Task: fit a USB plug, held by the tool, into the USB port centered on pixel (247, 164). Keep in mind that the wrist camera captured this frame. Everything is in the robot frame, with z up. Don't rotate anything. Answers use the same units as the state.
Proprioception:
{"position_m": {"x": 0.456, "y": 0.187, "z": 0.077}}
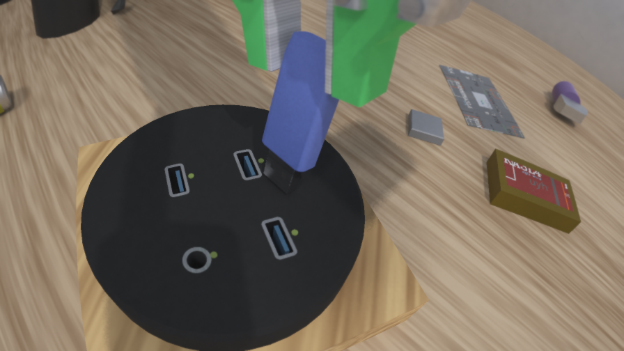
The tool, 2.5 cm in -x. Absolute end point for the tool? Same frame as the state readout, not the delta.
{"x": 0.431, "y": 0.187, "z": 0.077}
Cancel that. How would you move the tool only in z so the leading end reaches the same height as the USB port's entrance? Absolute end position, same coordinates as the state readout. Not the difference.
{"x": 0.456, "y": 0.187, "z": 0.076}
